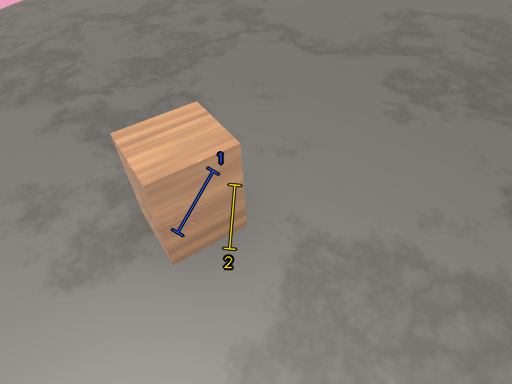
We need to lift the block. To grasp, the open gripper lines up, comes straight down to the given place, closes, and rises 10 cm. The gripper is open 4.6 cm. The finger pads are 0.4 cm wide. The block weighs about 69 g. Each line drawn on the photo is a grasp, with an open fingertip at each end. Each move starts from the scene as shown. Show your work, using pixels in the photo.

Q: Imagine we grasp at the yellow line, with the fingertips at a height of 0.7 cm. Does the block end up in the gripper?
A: Open fingertips: (229, 248) and (234, 185)
Way in: clear.
The fingers overlap it by 5.3 cm from their tips.
They meet a corner or a slope.
That's too steep for friction to hold.
Answer: No

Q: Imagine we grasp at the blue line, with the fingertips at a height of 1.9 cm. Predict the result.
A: Open fingertips: (177, 232) and (213, 171)
Way in: a finger hits the block at (203, 108).
Answer: A finger hits the block on the way in.
